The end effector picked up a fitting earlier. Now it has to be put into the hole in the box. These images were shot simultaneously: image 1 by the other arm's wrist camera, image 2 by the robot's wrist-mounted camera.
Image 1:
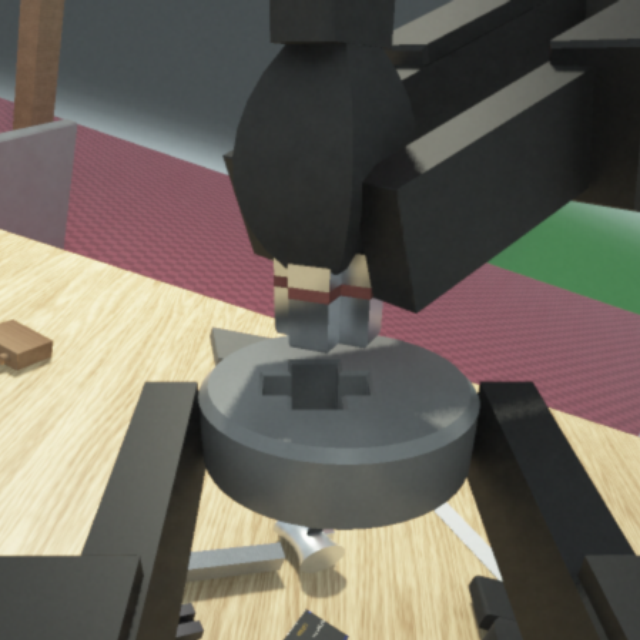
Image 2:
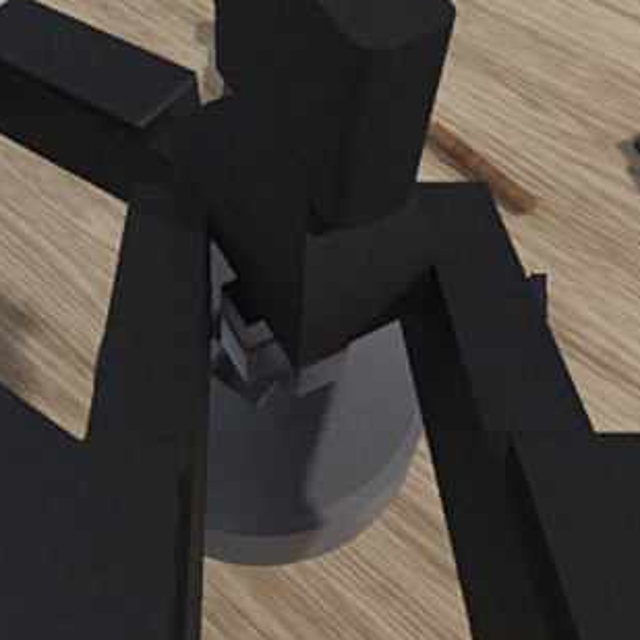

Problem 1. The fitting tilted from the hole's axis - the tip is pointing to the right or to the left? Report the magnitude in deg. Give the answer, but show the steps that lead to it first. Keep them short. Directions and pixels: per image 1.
Tip at x=327, y=334
50 mm back along its center line: x=335, y=68
If it were straight, that would be at x=335, y=68
The difference has a component of 0.6 px to the right
At about 5.65 px/mm, that's 0.6 / 5.65 = 0.1 mm
Its tail end leans asin(0.1 / 50) = 0° that way
Answer: 0°
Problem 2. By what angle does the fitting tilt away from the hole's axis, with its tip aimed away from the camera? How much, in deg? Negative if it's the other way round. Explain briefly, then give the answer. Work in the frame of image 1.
If it were straight, the fitting would be seen about 68° from end-on
It's seen about 69° from end-on
Its tail end leans 69 - 68 = 1° further from the camera, so its tip points nearer to the camera
Answer: -1
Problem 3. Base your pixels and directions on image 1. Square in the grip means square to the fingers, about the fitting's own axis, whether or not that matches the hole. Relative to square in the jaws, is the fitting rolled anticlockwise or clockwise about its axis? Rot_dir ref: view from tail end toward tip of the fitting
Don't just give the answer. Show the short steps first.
Across its tip, its midline runs from x=285, y=327 to x=371, y=341
Square in the fingers, that would run from x=298, y=321 to x=358, y=348
So it's rolled about 27° anticlockwise
Answer: Anticlockwise
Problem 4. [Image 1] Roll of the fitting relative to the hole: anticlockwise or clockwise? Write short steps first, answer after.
Across its tip, its midline runs from x=285, y=327 to x=371, y=341
Matched to the hole, that would run from x=281, y=334 to x=373, y=334
So it's rolled about 25° clockwise
Answer: Clockwise
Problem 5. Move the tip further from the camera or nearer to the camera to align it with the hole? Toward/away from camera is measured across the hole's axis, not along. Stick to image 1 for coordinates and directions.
Nearer
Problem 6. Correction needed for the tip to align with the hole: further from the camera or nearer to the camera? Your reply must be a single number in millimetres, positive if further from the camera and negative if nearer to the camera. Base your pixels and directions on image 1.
-5.4
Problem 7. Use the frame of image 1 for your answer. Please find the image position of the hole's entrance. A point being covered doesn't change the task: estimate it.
x=315, y=382
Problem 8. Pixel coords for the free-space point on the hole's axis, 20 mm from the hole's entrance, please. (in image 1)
x=317, y=292
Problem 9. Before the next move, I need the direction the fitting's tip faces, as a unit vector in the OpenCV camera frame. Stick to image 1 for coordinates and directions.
[0.00, 0.87, 0.48]
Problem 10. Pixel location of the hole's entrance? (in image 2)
x=270, y=341
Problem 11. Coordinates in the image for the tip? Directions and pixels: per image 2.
x=288, y=340
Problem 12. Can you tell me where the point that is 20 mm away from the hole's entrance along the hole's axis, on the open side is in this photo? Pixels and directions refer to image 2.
x=272, y=278
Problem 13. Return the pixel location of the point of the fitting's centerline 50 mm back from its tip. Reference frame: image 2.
x=306, y=144
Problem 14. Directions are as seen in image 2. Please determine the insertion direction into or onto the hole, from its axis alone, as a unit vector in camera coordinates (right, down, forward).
[0.00, 0.62, 0.79]
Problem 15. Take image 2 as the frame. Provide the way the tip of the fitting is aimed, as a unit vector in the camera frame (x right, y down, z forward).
[-0.02, 0.60, 0.80]
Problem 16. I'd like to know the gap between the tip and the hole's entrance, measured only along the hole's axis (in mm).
9.0 mm
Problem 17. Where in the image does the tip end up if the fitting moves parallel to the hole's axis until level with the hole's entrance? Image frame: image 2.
x=286, y=366
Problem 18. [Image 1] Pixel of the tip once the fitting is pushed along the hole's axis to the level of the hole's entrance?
x=326, y=372
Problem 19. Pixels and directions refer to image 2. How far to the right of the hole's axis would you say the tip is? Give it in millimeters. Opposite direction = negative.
3.1
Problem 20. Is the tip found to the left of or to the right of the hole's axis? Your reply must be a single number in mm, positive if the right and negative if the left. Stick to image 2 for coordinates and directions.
3.1
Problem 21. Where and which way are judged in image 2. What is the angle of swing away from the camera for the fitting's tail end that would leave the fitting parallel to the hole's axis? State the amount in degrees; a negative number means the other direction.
1
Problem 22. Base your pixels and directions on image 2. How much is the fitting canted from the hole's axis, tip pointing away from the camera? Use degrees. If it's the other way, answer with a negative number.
1
